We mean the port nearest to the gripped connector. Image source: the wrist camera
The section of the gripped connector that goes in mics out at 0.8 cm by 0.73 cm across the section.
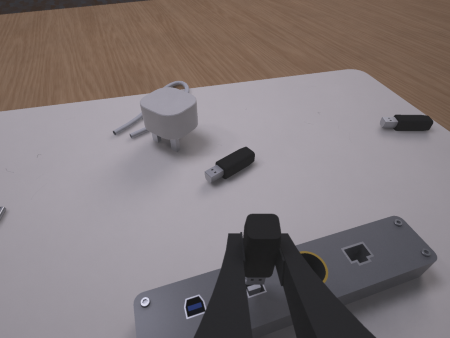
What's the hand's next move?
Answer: Tilt the gripped connector's upper end 2 degrees away from the camera, pivoting on its tip. Turn it 18 degrees counterclockwise, as seen from its upper end. Shift the gripped connector 1 mm right and 1 mm away from the camera. Then slide it straight in.
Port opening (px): (254, 286)
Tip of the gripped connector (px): (254, 277)
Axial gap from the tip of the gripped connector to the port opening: 11 mm
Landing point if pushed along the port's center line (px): (252, 287)
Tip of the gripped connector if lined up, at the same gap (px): (256, 276)
